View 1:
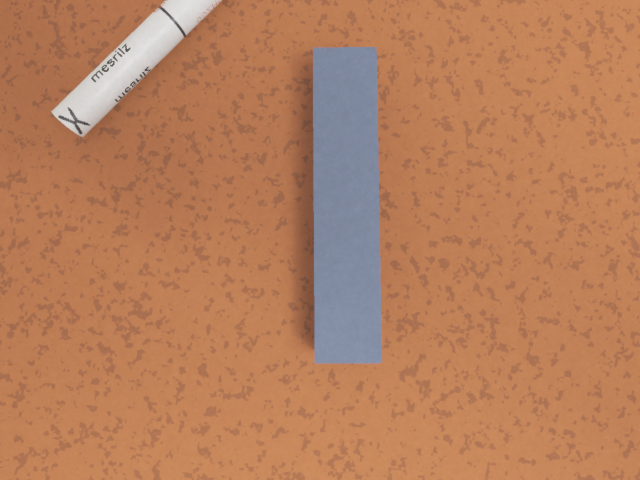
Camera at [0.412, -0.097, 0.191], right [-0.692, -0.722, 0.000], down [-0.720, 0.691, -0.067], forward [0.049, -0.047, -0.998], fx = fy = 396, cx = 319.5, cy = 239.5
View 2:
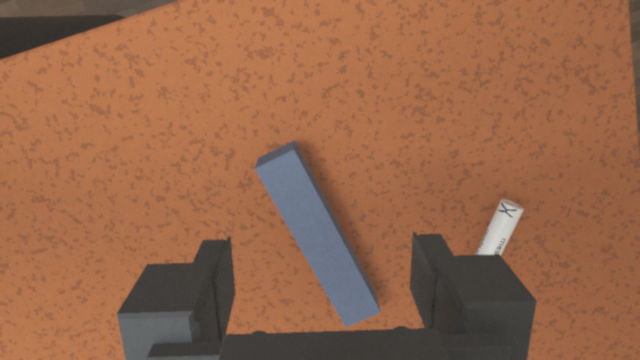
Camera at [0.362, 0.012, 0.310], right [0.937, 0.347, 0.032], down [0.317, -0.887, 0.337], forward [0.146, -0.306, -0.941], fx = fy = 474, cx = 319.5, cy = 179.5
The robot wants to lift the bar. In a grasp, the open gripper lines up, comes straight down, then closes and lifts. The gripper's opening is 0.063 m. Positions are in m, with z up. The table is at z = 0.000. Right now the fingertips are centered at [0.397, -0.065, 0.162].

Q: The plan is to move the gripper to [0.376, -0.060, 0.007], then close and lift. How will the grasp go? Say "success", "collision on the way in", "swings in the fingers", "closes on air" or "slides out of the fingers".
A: slides out of the fingers
